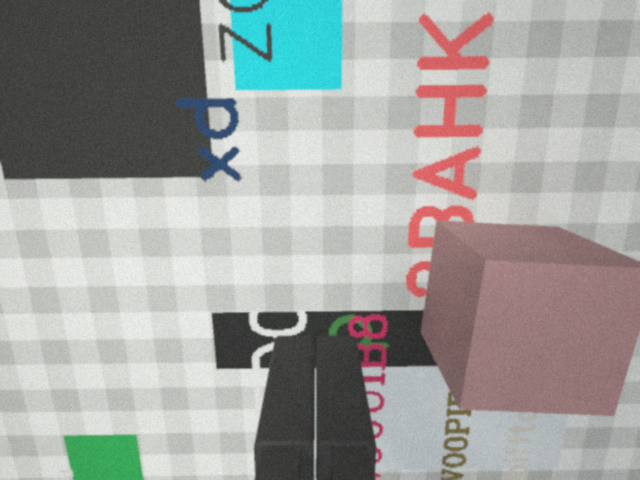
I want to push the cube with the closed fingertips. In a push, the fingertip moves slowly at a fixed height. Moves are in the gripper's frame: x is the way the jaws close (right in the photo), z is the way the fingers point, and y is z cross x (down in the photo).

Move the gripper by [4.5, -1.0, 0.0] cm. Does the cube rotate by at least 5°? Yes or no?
No

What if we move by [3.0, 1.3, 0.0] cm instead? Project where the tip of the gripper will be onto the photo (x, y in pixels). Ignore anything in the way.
[429, 396]
